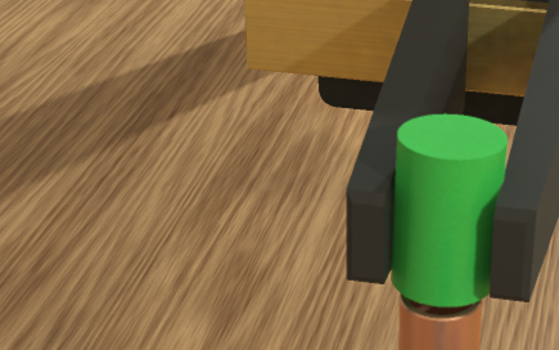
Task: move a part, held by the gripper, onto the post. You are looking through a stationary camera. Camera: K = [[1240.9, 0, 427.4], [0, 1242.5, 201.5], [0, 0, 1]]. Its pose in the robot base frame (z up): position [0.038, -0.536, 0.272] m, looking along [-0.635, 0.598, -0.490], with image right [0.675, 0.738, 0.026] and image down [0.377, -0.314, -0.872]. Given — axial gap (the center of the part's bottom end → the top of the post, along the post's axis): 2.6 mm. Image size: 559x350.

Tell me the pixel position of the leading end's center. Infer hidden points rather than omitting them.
(442,280)
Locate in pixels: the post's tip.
(440,295)
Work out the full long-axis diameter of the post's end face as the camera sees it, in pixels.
83 px
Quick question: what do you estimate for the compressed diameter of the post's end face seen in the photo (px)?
46 px
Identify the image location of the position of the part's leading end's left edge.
(390,277)
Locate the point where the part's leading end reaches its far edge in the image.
(443,254)
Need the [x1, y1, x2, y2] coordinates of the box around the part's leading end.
[391, 254, 494, 307]
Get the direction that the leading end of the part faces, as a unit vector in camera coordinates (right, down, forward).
[-0.05, 0.89, 0.46]
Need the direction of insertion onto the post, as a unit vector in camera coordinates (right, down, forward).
[-0.03, 0.87, 0.49]
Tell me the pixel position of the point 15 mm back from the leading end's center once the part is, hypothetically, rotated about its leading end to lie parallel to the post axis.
(445,206)
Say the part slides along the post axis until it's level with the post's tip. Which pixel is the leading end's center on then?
(442,292)
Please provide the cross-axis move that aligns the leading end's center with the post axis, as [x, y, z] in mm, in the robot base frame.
[0.6, -0.9, 0.0]
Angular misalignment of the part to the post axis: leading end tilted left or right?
left
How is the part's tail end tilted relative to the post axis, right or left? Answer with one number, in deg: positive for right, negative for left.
+2
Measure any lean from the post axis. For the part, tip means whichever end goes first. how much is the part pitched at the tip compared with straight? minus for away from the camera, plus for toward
+2°
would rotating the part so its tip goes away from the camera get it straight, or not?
yes
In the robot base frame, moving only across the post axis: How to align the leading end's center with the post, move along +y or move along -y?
-y
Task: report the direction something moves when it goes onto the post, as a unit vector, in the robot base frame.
[0.00, 0.00, -1.00]
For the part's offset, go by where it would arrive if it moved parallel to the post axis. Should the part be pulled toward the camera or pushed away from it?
pulled
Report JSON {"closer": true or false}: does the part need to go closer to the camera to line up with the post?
{"closer": true}
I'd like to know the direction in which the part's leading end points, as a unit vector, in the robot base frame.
[0.01, -0.04, -1.00]
